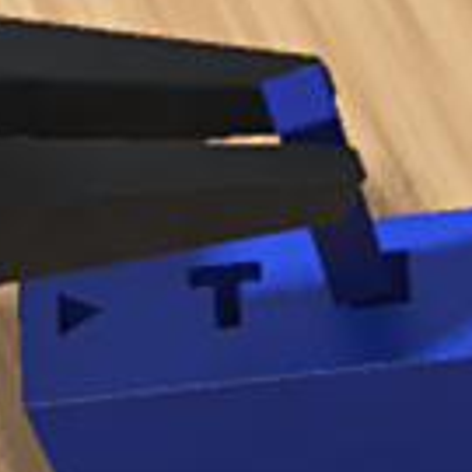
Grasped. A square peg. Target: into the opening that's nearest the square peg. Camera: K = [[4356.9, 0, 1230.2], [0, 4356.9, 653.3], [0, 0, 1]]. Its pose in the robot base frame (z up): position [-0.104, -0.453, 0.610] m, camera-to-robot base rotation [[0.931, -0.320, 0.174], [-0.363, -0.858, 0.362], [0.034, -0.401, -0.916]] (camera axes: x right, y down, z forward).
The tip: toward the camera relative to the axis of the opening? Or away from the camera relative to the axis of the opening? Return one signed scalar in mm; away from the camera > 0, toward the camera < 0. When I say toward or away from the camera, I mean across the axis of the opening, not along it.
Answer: -0.1
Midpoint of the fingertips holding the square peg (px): (338, 138)
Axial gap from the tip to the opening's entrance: 2.9 mm
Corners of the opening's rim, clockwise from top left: (345, 255), (407, 248), (411, 302), (349, 309)
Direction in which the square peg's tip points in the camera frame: [-0.03, 0.39, 0.92]
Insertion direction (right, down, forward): [-0.03, 0.40, 0.92]
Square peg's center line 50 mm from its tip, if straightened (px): (300, 97)

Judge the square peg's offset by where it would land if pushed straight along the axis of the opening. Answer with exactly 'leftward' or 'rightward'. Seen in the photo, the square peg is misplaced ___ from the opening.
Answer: leftward

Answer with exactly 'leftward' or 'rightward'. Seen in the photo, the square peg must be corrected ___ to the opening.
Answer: rightward

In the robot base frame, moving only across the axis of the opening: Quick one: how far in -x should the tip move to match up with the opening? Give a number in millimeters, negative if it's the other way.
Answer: -2.9
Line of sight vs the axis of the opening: 30 degrees

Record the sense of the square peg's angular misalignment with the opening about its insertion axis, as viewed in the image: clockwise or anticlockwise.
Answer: anticlockwise

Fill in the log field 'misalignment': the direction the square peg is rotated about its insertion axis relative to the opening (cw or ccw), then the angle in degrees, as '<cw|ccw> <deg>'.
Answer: ccw 13
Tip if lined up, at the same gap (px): (375, 269)
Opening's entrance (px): (378, 278)

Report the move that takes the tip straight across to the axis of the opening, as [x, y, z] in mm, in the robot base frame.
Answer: [2.9, 0.0, 0.0]
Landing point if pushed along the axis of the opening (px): (359, 284)
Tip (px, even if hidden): (356, 275)

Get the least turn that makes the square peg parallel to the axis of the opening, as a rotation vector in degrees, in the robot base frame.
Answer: [-1, 0, 0]
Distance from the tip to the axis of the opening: 2.9 mm
